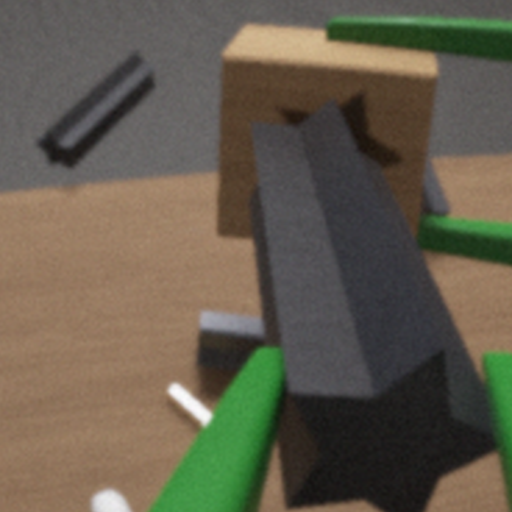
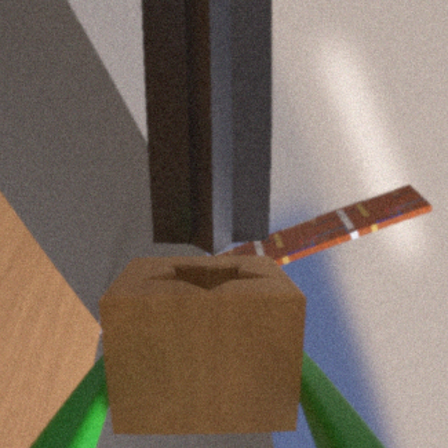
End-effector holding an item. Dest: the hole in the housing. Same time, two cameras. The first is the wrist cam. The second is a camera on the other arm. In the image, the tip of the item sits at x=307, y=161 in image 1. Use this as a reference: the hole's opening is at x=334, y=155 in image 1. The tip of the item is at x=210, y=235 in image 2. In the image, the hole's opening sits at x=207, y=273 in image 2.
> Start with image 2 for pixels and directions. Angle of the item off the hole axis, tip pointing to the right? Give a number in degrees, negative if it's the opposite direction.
-0.1
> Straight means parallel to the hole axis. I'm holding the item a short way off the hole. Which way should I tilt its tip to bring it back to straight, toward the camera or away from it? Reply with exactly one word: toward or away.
toward
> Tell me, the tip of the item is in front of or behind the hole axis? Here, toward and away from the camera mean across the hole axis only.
Behind
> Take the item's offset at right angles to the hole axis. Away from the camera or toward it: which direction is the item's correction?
Toward the camera.
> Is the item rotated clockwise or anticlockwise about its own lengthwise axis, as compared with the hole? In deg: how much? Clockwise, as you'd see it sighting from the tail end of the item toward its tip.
Anticlockwise, 1.3 degrees
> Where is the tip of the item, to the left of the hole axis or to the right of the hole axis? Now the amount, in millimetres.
Right, 1.1 mm
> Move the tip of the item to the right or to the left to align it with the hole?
Left
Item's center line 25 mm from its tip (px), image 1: x=319, y=204
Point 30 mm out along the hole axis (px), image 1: x=325, y=201
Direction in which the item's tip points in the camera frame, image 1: [-0.14, -0.52, 0.84]
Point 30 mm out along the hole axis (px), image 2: x=205, y=164
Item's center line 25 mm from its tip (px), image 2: x=209, y=147
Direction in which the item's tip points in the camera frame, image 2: [0.02, 0.86, 0.52]
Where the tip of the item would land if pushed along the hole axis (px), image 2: x=210, y=269
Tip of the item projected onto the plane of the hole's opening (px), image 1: x=311, y=148
